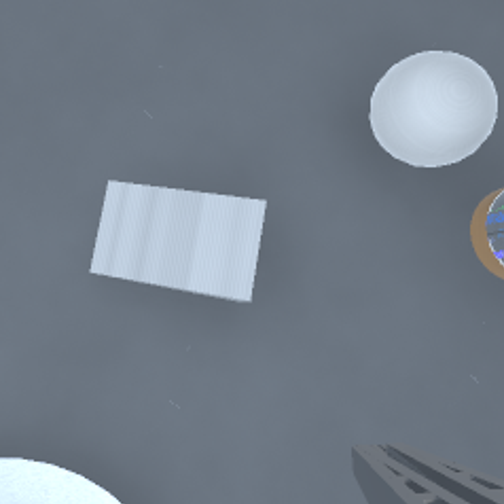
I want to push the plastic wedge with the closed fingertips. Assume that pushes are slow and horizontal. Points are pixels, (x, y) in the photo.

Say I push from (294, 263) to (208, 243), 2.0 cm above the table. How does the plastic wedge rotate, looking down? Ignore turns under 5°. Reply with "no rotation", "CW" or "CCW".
no rotation
